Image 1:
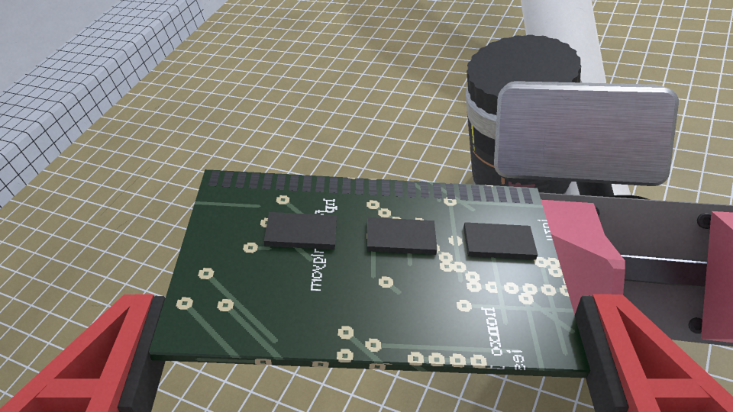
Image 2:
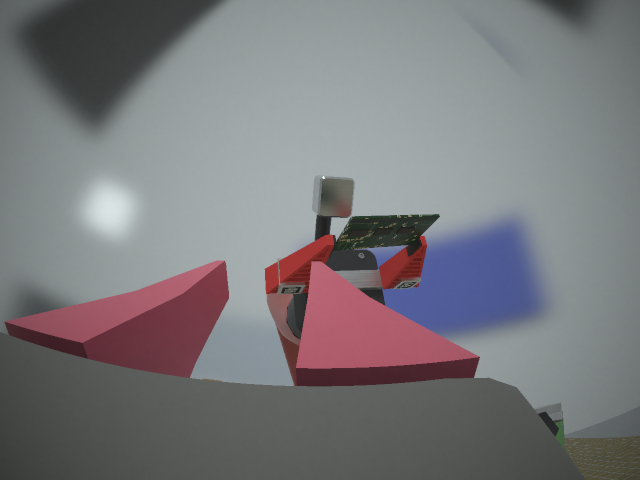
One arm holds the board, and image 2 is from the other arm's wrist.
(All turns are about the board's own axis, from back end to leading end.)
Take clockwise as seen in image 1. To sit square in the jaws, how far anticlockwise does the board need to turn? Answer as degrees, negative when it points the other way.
+4

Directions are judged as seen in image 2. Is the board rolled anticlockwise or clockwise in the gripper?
anticlockwise

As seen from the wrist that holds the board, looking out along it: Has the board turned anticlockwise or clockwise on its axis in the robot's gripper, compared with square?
clockwise
